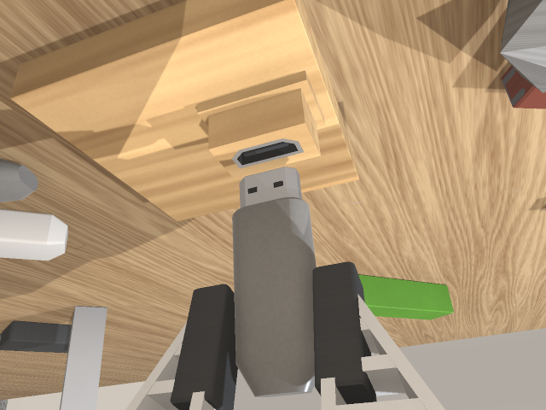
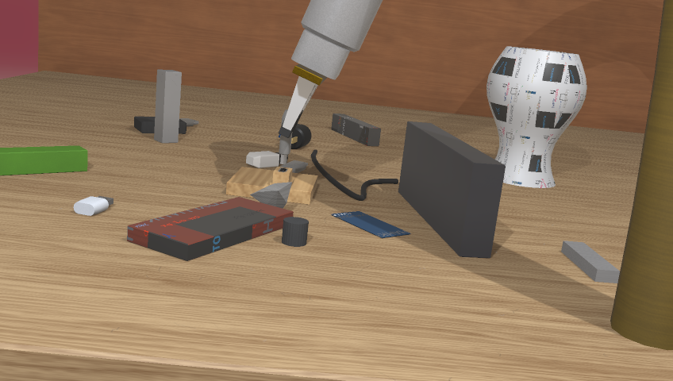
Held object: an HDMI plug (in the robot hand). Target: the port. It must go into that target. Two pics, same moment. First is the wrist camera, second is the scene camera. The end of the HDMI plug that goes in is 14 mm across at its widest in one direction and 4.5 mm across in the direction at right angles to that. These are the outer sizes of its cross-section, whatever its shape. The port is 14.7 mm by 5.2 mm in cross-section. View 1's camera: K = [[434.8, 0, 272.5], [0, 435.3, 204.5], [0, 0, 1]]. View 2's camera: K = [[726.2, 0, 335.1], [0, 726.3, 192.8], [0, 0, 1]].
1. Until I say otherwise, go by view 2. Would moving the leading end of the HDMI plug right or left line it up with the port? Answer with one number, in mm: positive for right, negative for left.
0.0
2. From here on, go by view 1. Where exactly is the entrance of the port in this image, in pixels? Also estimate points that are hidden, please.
(266, 152)
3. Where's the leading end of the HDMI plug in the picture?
(267, 175)
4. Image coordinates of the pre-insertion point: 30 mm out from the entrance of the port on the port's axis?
(274, 272)
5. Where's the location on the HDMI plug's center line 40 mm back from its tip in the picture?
(280, 355)
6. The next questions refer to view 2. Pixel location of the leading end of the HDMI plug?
(283, 162)
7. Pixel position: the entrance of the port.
(283, 170)
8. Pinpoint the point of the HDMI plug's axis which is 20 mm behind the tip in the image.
(285, 140)
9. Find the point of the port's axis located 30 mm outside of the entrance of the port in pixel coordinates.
(286, 136)
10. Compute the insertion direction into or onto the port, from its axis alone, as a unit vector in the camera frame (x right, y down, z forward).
[-0.10, 0.97, 0.24]
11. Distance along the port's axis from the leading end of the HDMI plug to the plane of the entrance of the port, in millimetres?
6.5 mm
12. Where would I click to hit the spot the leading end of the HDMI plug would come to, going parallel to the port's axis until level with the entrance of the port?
(283, 170)
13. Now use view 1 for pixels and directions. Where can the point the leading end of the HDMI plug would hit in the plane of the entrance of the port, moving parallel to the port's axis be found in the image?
(266, 152)
